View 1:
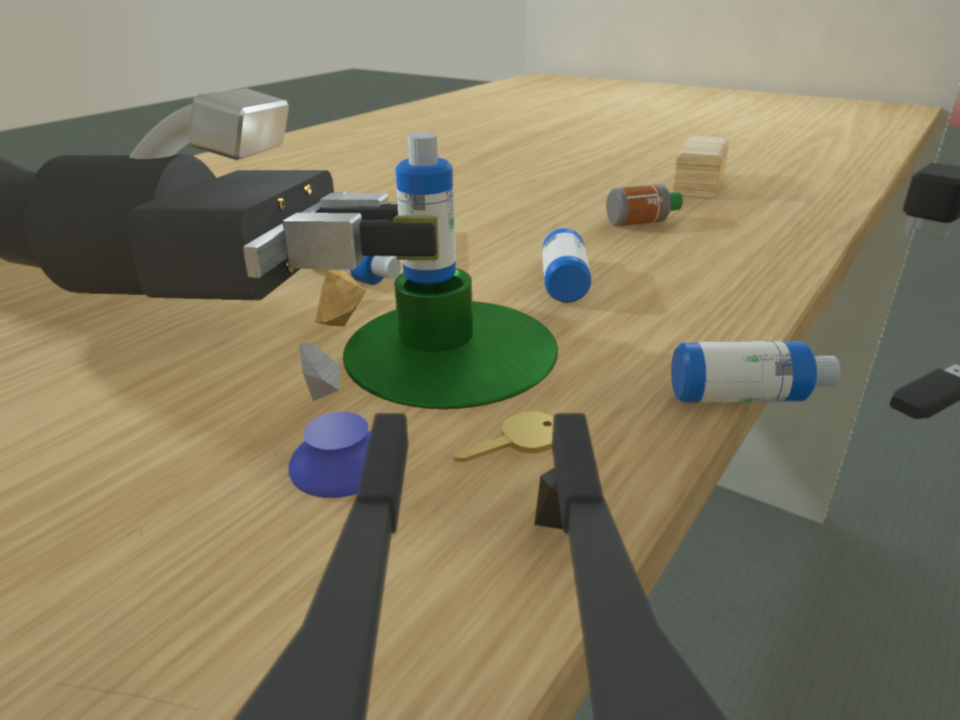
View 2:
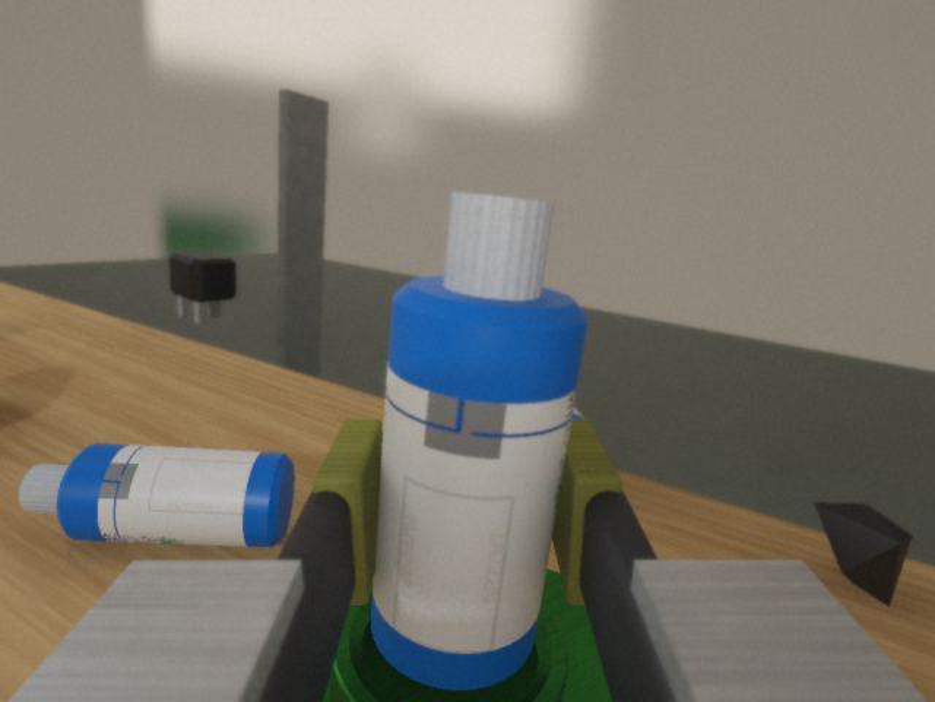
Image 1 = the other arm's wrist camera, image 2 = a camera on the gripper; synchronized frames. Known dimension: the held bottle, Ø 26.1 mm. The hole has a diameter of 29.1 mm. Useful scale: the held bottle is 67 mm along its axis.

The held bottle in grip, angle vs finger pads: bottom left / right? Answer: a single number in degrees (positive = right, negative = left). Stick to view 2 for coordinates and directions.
-6
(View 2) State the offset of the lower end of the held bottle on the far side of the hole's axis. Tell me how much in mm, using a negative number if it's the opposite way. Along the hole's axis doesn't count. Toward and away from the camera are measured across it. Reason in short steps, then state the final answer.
View 2: bottom at (452, 629), hole at (451, 634)
View 1: bottom at (429, 275), hole at (433, 280)
Let g be the gap along the axis, d the offset away from view 2's camera, and s the offset to the right in view 2
s ≈ 0.0 mm
In view 2 it looks 0.8 mm out along the axis: 0.73 g + 0.68 d = 0.8
In view 1 it looks 2.4 mm out along the axis: 0.92 g - 0.11 d - 0.38 s = 2.4
Solving: g = 2.4 mm, d = -1.4 mm
Final answer: -1.4
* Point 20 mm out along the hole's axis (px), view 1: (431, 241)
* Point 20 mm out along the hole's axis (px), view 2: (464, 528)
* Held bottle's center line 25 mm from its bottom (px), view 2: (468, 490)
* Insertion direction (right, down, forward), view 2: [-0.10, 0.96, 0.27]
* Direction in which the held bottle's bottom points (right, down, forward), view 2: [-0.10, 0.96, 0.27]
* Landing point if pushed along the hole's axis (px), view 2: (450, 641)
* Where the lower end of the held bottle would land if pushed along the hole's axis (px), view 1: (430, 279)
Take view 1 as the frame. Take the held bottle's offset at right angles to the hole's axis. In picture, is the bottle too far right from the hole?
No
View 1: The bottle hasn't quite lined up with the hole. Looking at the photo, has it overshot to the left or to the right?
It has overshot to the left.
